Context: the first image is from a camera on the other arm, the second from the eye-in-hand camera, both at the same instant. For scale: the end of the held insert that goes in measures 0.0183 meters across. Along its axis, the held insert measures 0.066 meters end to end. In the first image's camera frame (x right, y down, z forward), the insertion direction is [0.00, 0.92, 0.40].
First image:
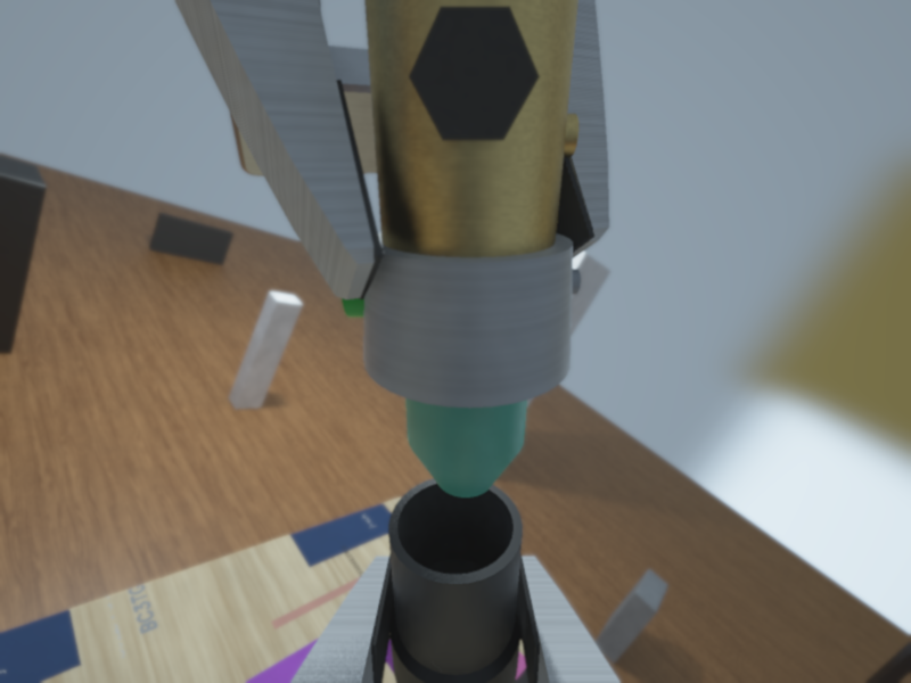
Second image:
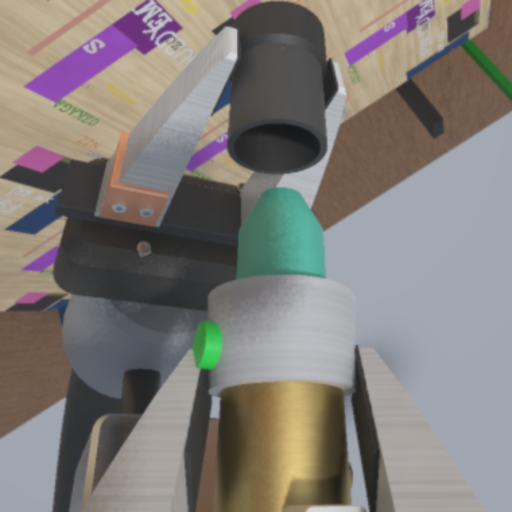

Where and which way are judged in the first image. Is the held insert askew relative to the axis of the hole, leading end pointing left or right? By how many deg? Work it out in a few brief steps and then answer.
Leading end at (465, 475)
50 mm back along its center line: (469, 141)
If it were straight, that would be at (469, 141)
The difference has a component of 0.0 px right
At about 8.53 px/mm, that's 0.0 / 8.53 = 0.0 mm
Its rear end leans asin(0.0 / 50) = 0° that way
So: 0°

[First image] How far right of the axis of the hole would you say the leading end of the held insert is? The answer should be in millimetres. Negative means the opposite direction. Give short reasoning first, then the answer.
Leading end at (465, 475), hole at (455, 521)
Gap along the axis ≈ 11.9 mm
Pushed straight in, it lands at (464, 528)
Its miss has a component of 9.1 px right
Scale that way ≈ 5.59 px/mm
Offset = 9.1 / 5.59 = 1.6 mm
So: 1.6

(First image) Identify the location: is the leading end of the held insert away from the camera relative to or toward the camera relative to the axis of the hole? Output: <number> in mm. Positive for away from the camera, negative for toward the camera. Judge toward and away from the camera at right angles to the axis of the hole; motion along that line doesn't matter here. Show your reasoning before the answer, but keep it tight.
The first image: leading end at (465, 475), hole at (455, 521)
The second image: leading end at (281, 197), hole at (277, 148)
Let g be the gap along the axis, d the offset away from the first image's camera, and s the offset to the right in the first image
s ≈ 1.6 mm
In the first image it looks 7.0 mm out along the axis: 0.68 g + 0.73 d - 0.01 s = 7.0
In the second image it looks 11.0 mm out along the axis: 0.84 g - 0.5 d + 0.24 s = 11.0
Solving: g = 11.8 mm, d = -1.4 mm
So: -1.4
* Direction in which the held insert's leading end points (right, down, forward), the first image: [0.00, 0.92, 0.40]
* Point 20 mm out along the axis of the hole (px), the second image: (277, 227)
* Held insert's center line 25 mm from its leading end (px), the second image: (281, 312)
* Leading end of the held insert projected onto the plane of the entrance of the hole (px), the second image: (280, 153)
